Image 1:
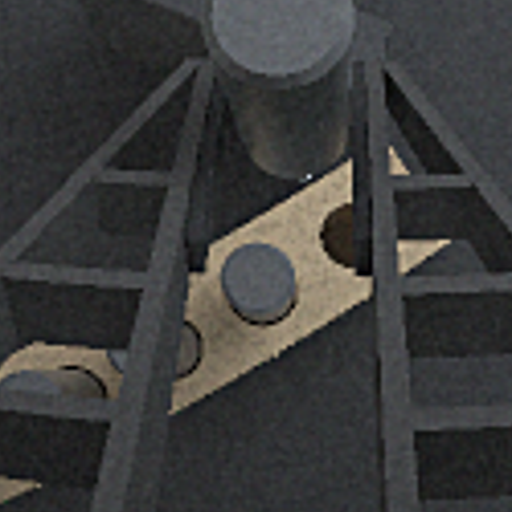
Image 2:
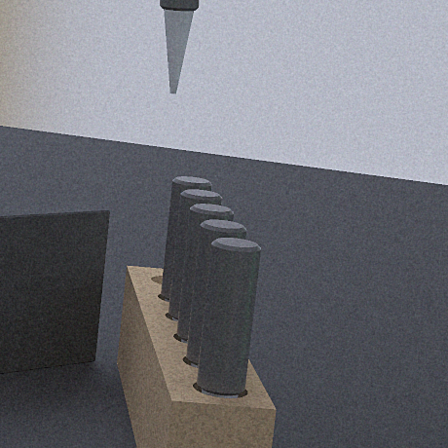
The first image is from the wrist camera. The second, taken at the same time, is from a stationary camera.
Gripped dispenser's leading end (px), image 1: x=302, y=174
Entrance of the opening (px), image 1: x=354, y=235
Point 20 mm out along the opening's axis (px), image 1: x=361, y=223
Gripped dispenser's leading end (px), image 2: x=173, y=93
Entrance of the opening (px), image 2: x=172, y=281
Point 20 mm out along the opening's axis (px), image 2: x=177, y=226
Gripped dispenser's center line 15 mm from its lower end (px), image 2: x=176, y=49
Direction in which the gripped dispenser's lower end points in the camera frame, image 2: [-0.05, 0.98, 0.18]
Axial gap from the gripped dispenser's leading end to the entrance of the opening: 67.7 mm
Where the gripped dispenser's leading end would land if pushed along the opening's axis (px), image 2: x=153, y=286
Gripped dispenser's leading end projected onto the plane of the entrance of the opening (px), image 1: x=296, y=231

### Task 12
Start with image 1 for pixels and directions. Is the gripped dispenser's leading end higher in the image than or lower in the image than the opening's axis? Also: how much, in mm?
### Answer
0.9 mm higher

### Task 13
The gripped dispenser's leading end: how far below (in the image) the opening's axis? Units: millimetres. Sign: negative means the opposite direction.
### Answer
-0.9

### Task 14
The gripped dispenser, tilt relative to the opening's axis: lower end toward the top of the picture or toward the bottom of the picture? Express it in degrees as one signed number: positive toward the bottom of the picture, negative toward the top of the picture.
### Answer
1

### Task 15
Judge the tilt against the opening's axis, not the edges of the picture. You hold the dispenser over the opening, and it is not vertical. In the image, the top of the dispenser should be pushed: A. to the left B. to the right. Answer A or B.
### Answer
B

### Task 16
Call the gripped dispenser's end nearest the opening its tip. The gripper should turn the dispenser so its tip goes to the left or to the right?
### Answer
So the tip goes to the left.
